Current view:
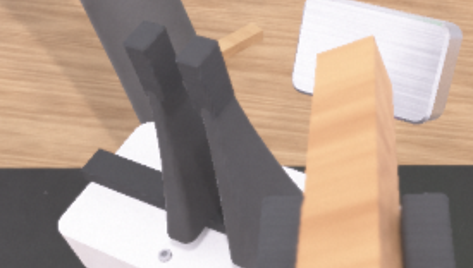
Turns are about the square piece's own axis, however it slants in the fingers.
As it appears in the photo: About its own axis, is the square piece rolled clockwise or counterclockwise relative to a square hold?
Counterclockwise
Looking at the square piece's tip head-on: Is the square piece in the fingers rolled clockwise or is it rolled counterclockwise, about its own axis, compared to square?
Clockwise
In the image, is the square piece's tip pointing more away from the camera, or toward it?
Away
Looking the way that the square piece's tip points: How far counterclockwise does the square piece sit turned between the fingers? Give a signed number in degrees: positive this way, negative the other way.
+19
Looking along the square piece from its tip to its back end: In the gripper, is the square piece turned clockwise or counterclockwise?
Clockwise
